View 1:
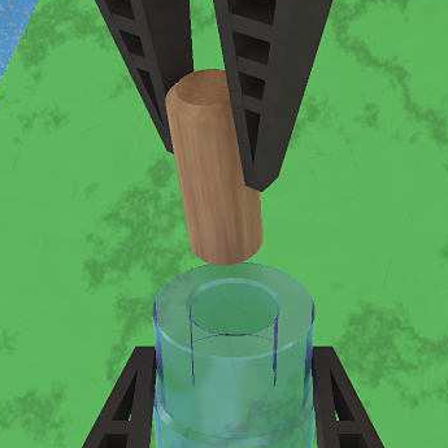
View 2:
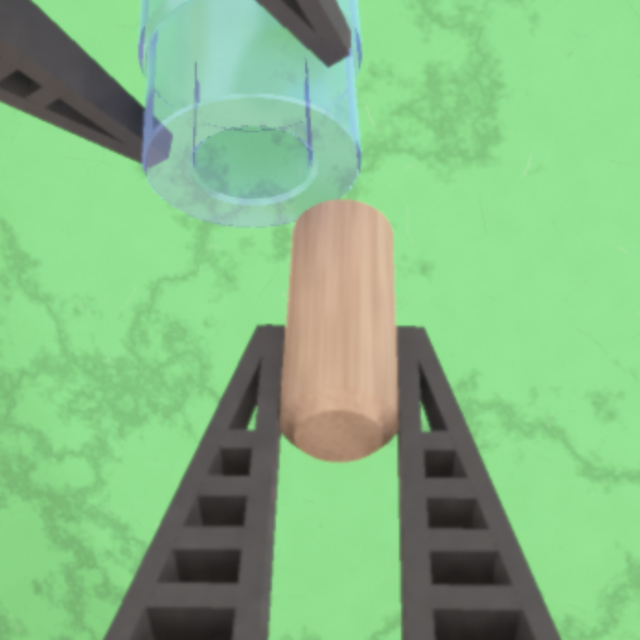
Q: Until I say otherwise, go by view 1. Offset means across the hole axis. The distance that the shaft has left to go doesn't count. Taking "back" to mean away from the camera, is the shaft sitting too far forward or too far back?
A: too far back
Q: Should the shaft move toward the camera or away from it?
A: toward
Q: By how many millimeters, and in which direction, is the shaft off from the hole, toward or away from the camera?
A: 18.7 mm away from the camera
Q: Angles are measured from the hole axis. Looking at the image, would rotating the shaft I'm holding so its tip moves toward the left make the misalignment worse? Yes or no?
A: No
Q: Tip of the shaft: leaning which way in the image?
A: Right
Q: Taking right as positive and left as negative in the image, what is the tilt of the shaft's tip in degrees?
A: 4°
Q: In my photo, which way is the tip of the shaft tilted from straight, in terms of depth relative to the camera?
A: Away from the camera
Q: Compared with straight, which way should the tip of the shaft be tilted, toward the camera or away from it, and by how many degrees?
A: Toward the camera, 13°
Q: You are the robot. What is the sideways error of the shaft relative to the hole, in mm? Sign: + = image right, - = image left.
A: -1.2 mm
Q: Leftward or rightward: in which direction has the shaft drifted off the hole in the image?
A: Leftward
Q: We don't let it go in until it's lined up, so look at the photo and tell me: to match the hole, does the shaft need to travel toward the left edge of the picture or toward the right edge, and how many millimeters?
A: Toward the right edge, 1.2 mm
